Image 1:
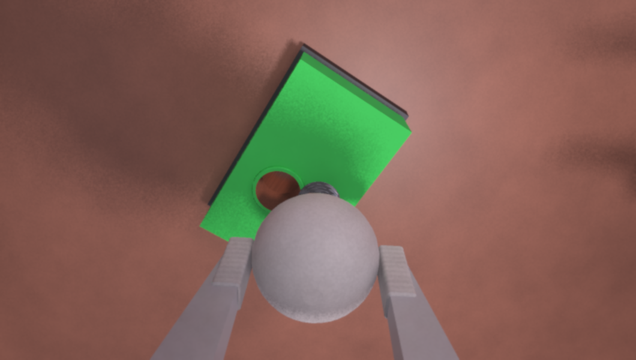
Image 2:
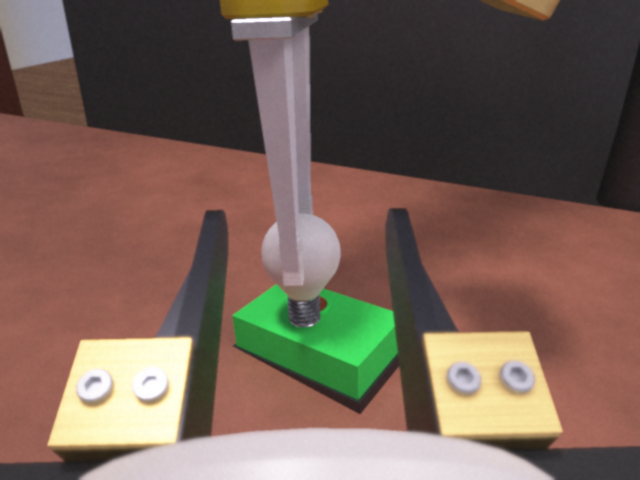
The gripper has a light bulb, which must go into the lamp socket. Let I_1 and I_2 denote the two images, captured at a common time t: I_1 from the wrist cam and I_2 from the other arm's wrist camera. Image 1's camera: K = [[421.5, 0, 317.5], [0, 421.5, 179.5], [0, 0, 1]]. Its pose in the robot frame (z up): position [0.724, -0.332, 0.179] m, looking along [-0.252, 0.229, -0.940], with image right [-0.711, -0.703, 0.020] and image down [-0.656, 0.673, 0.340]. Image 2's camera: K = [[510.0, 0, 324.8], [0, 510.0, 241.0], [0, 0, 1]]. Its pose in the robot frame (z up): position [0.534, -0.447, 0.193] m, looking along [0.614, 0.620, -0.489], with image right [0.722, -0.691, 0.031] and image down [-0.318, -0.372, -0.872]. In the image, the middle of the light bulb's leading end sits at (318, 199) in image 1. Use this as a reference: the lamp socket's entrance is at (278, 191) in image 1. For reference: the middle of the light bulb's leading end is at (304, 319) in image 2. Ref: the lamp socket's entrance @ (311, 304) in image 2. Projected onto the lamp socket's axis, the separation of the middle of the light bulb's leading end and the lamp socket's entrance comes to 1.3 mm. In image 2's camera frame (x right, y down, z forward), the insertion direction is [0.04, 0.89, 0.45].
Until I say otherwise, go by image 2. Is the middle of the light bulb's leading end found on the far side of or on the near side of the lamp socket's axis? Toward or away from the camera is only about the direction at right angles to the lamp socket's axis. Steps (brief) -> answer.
Image 2: leading end at (304, 319), lamp socket at (311, 304)
Image 1: leading end at (318, 199), lamp socket at (278, 191)
Let g be the gap along the axis, d the offset away from image 2's camera, and s the offset to the right in image 2
s ≈ -4.2 mm
In image 2 it looks -7.6 mm out along the axis: 0.83 g + 0.55 d = -7.6
In image 1 it looks 16.1 mm across the axis (right is positive): -0.94 d - 0.35 s = 16.1
Solving: g = 1.2 mm, d = -15.6 mm
So: Near side
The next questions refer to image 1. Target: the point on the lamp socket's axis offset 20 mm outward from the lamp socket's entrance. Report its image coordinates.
(271, 216)
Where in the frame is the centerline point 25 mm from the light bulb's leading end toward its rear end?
(316, 232)
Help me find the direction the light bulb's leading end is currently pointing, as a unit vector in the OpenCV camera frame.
[0.03, -0.40, 0.92]
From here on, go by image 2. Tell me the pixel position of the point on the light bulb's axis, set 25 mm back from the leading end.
(302, 277)
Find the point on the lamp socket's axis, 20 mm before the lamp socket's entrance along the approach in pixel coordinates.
(309, 272)
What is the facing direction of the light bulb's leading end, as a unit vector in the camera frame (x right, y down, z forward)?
[0.03, 0.89, 0.45]
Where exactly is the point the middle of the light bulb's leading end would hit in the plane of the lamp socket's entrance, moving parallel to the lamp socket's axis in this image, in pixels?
(304, 320)
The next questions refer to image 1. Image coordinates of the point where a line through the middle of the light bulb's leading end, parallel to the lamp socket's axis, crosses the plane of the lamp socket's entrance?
(318, 198)
